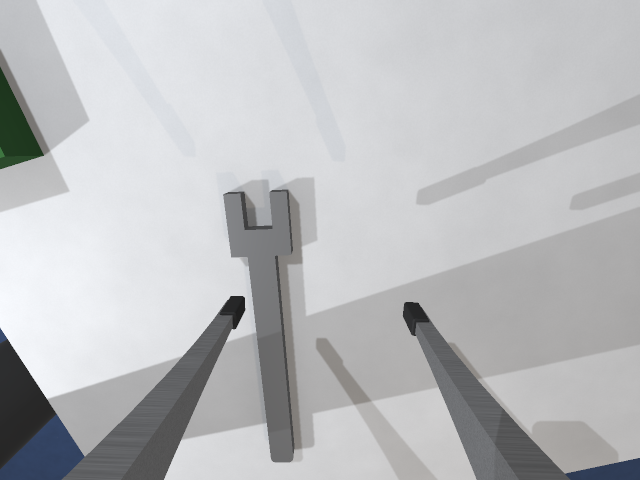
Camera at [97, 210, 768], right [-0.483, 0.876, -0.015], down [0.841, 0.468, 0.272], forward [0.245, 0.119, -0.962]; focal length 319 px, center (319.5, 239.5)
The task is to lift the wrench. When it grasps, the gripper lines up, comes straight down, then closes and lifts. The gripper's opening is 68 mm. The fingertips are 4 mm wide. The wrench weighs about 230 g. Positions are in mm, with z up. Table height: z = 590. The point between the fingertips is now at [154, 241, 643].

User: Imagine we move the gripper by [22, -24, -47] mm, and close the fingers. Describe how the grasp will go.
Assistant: It's held firmly, and lifts cleanly.

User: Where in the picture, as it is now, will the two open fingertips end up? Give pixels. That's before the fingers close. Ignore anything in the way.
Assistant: [211, 277] and [328, 281]

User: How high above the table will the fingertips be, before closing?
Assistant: 6 mm

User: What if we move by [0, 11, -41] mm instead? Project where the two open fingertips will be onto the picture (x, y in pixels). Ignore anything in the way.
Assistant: [280, 279] and [402, 283]

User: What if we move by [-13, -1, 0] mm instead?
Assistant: [257, 277] and [418, 283]

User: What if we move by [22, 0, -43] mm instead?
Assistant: [247, 299] and [365, 303]

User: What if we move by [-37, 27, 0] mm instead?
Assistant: [342, 262] and [507, 268]
